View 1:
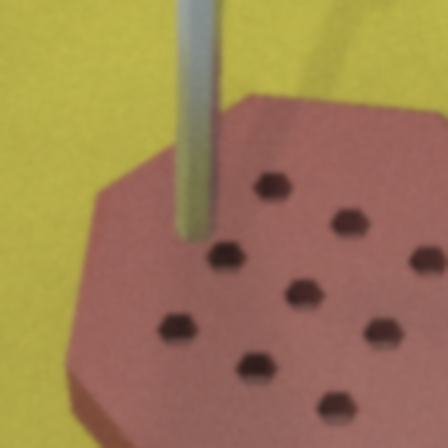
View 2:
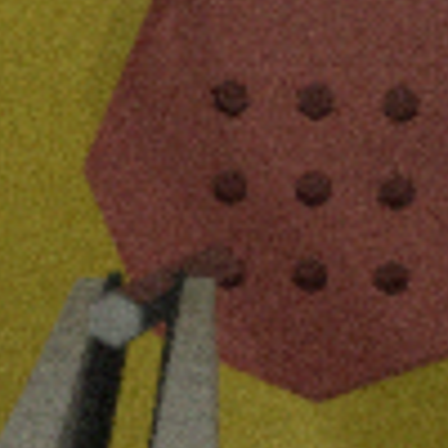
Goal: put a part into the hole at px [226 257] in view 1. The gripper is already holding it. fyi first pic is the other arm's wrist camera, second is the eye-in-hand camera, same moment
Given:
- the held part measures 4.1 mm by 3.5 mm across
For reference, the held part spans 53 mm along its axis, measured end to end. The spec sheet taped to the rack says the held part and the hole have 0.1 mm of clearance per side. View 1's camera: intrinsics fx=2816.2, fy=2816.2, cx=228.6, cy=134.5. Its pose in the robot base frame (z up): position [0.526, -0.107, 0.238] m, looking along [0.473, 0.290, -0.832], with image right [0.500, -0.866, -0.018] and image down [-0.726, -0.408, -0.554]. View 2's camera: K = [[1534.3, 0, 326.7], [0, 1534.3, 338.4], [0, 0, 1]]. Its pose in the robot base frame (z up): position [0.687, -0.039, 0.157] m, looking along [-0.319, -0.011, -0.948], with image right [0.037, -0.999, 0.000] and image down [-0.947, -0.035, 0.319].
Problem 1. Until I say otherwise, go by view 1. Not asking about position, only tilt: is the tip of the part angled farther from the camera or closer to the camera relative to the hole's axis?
closer
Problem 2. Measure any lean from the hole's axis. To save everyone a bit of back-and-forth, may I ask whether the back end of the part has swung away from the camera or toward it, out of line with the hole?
Away
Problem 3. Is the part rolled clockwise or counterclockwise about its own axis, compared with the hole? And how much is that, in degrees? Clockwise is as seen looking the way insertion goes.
2° counterclockwise
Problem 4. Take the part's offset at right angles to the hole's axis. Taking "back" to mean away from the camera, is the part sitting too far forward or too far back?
too far forward
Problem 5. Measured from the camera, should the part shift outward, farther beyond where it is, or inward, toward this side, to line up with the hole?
Outward
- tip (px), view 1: [196, 230]
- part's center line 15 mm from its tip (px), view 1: [198, 117]
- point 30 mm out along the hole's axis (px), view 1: [220, 86]
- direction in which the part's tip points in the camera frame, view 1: [-0.02, 0.71, 0.70]
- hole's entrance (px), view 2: [229, 186]
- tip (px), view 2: [219, 262]
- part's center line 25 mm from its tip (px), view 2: [180, 283]
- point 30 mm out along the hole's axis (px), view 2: [208, 263]
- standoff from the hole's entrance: 0.0120 m
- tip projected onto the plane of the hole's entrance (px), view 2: [227, 231]
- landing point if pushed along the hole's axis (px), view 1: [199, 294]
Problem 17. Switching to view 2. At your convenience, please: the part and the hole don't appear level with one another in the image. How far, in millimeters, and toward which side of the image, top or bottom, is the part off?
Toward the bottom, 5.0 mm
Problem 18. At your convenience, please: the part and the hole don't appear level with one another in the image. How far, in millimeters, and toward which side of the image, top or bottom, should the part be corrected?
Toward the top, 5.0 mm
